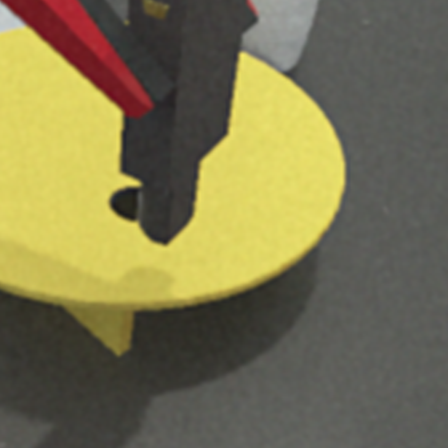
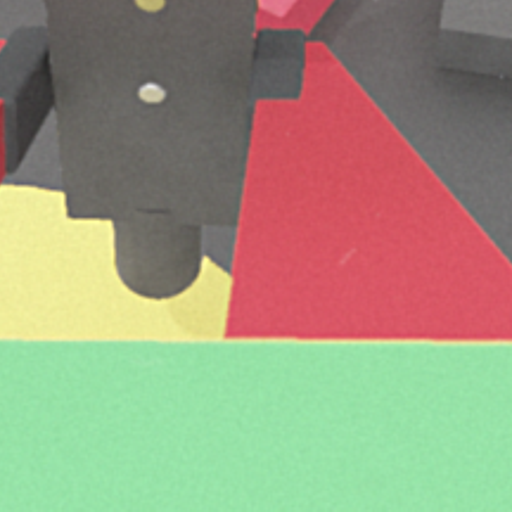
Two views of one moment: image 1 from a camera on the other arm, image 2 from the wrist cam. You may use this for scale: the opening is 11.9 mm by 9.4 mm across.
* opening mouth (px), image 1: (138, 203)
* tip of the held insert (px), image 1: (166, 229)
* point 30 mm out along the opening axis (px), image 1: (154, 88)
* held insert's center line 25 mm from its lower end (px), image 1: (176, 131)
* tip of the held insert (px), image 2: (158, 268)
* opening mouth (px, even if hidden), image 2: (46, 408)
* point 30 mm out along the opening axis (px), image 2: (14, 287)
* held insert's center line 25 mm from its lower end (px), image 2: (157, 160)
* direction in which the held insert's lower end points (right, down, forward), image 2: [-0.06, 0.68, 0.73]
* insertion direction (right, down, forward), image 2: [0.00, 0.70, 0.72]
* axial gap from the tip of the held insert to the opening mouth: 10.1 mm
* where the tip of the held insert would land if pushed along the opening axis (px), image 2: (164, 307)
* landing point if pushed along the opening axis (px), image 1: (160, 267)
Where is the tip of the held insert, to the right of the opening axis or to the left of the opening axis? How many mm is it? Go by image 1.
right, 6.3 mm
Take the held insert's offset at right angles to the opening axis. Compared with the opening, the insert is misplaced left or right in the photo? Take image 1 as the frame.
Right
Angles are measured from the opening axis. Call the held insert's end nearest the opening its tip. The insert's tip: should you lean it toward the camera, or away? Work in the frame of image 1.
toward
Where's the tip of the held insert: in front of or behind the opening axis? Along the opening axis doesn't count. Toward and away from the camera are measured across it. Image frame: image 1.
in front
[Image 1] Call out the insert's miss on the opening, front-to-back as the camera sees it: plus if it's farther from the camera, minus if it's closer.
-19.2 mm
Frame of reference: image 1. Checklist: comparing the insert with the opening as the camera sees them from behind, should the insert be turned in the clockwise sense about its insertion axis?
Yes
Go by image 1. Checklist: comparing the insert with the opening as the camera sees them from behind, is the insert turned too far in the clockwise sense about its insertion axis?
No
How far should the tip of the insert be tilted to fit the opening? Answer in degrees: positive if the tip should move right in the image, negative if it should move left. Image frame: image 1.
-2°
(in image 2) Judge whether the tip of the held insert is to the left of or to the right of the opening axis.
right
